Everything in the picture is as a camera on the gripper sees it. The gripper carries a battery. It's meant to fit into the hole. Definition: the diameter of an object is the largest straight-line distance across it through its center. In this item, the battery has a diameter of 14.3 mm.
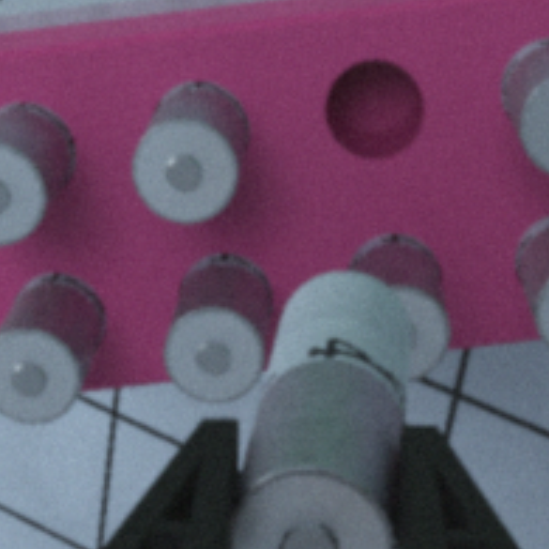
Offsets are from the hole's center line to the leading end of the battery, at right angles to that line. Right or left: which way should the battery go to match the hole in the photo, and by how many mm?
Right, 5 mm
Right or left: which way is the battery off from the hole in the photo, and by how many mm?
Left, 5 mm
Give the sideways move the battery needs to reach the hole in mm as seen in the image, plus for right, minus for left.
+5 mm
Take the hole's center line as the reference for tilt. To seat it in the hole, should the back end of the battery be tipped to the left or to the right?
right
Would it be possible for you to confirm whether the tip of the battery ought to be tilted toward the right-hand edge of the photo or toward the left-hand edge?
It ought to be tilted toward the left-hand edge.
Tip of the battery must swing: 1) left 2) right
1
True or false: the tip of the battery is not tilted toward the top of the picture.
False
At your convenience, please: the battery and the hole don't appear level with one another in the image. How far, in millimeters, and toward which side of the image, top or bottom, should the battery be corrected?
Toward the top, 9 mm
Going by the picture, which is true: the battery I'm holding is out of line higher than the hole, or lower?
lower
